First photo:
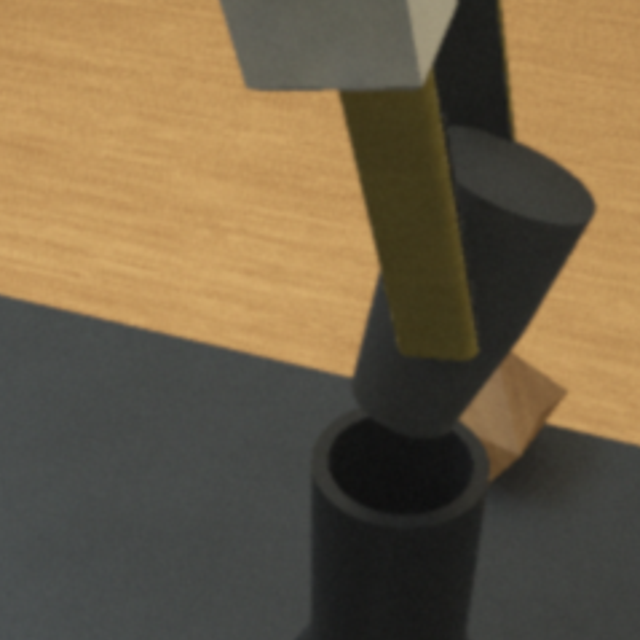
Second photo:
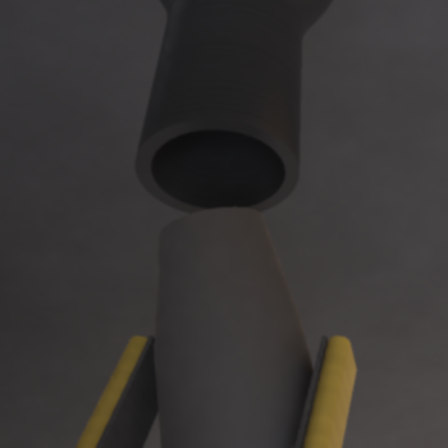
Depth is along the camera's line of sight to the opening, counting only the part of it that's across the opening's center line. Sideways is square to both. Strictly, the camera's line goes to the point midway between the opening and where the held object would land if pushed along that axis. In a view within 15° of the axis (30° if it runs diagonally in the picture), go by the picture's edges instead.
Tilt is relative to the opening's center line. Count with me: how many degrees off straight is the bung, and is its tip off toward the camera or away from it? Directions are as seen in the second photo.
13 degrees, toward the camera.
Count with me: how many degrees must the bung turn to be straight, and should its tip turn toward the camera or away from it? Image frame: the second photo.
13 degrees, away from the camera.
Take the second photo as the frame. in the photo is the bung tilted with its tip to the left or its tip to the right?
left
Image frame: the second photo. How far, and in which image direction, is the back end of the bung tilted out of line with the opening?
14° to the right
